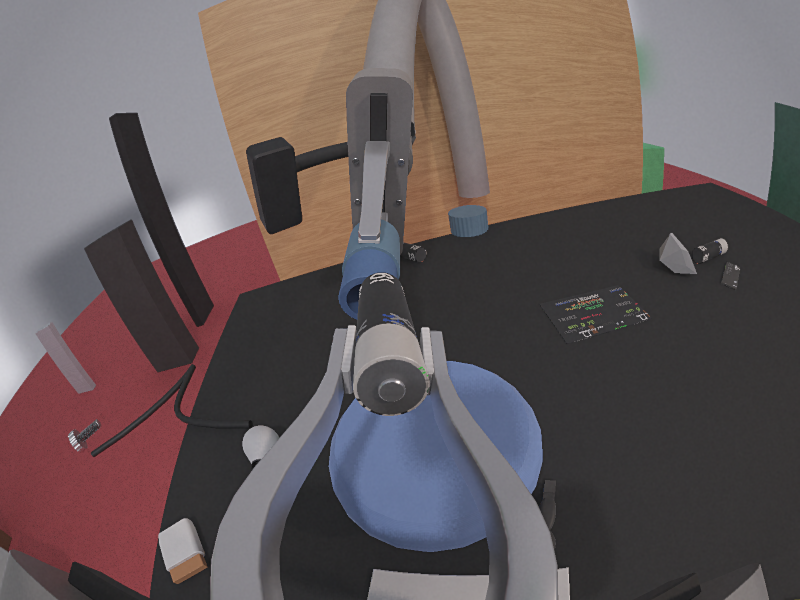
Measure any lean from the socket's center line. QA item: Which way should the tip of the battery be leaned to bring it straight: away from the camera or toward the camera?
The tip should be leaned 17° toward the camera.
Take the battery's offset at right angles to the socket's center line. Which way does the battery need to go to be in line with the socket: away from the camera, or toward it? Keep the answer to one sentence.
It needs to go away from the camera.
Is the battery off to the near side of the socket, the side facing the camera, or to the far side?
near
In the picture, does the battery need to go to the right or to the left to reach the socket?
It needs to go to the left.
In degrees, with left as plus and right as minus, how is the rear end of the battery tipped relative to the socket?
-3°
